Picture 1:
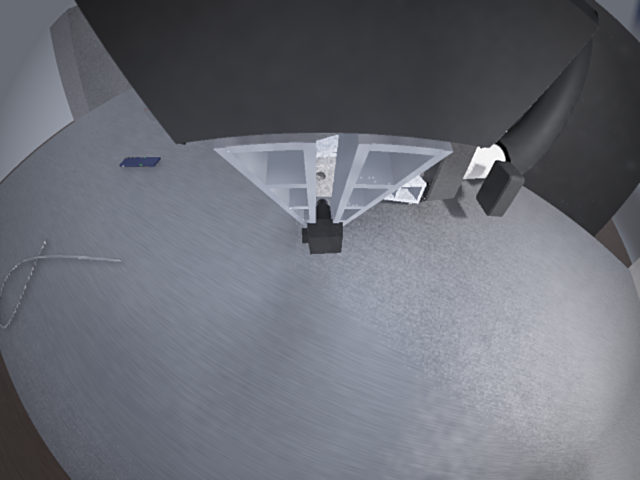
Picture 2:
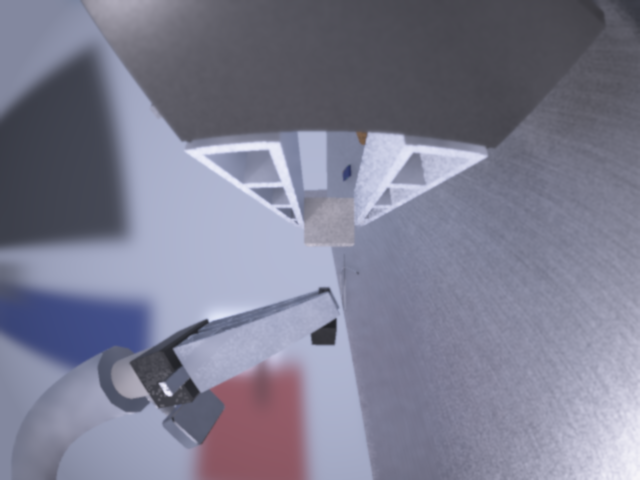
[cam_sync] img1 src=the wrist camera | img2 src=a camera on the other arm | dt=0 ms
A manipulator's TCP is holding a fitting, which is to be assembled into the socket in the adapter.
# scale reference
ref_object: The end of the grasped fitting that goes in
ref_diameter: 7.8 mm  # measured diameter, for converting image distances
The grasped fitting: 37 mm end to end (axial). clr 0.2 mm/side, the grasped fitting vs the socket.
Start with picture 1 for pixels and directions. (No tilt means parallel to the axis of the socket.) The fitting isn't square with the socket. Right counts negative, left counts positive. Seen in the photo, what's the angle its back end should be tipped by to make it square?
-2°
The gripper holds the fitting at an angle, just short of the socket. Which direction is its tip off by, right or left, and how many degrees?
Right, 2 degrees
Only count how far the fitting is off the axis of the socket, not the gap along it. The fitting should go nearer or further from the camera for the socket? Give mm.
Nearer, 2.4 mm.
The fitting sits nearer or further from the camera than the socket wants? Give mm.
Further, 2.4 mm.
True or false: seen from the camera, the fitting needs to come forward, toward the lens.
True
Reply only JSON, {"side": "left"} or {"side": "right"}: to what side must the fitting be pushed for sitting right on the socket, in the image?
{"side": "right"}
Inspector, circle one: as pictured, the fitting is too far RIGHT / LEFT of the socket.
Left
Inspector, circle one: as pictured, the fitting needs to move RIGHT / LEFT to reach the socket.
Right
